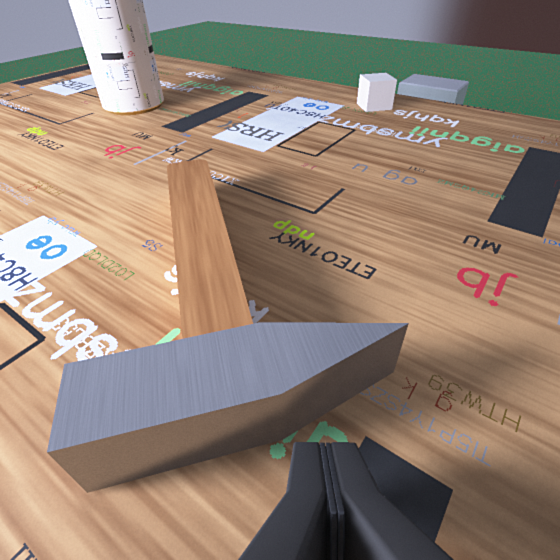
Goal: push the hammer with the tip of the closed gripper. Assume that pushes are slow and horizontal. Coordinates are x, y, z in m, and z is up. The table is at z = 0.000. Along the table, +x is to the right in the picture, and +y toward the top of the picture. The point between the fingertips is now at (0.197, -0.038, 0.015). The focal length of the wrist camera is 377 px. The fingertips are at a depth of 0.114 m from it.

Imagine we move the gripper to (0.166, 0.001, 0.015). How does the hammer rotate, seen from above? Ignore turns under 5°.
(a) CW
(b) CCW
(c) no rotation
b
